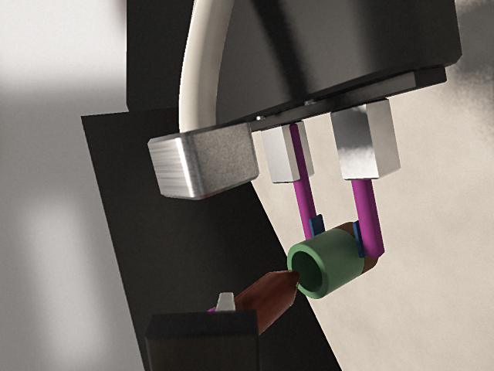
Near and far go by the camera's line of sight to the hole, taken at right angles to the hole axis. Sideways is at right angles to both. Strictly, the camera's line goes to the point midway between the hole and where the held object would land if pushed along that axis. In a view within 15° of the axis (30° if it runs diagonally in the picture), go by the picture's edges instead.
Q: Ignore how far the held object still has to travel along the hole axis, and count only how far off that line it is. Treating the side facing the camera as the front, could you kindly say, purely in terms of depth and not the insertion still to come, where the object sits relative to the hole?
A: Behind it
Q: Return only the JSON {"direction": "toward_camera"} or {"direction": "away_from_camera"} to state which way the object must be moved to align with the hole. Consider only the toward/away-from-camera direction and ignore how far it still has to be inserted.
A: {"direction": "toward_camera"}
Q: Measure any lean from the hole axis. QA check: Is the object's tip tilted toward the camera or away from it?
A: The tip is tilted 8.2° away from the camera.
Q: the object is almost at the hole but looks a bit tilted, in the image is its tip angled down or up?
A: its tip is angled up.
